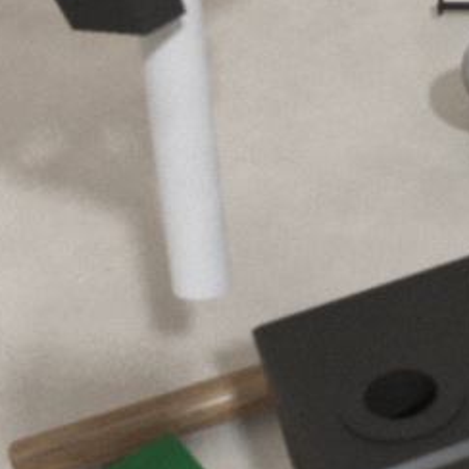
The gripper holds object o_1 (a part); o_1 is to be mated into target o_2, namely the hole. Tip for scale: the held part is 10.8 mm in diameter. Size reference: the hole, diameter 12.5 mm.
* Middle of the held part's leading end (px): [202, 287]
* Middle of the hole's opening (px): [400, 393]

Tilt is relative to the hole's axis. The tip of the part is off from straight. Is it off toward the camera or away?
toward

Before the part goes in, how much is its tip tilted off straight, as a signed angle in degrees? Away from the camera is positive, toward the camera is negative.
-10.8°
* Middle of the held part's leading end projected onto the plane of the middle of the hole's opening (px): [213, 319]
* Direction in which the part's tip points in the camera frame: [0.02, 0.88, 0.48]
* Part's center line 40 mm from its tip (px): [175, 63]

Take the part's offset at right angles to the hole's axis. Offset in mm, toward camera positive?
-34 mm
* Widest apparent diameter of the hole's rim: 75 px
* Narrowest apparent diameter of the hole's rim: 49 px
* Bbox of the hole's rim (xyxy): [363, 369, 438, 419]
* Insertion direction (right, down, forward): [0.14, 0.74, 0.65]
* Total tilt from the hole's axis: 14.1°
